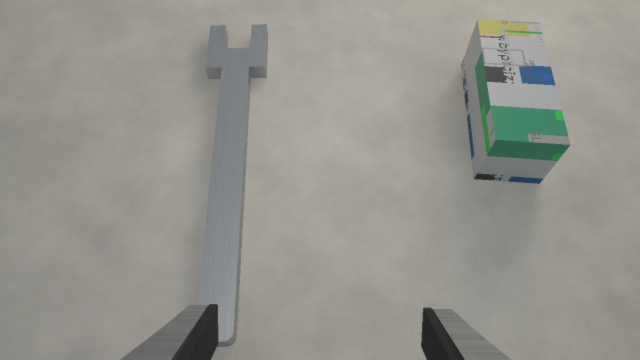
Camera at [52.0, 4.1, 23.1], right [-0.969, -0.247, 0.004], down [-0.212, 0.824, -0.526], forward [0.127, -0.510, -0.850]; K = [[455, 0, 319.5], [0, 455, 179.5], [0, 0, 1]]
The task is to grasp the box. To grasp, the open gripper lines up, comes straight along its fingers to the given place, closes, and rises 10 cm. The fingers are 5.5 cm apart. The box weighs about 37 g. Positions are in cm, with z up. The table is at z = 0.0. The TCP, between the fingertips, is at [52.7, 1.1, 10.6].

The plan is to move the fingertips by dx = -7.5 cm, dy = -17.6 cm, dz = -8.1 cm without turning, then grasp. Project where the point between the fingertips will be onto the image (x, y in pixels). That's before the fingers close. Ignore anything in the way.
[513, 101]

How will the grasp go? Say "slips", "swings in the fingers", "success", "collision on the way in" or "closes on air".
success
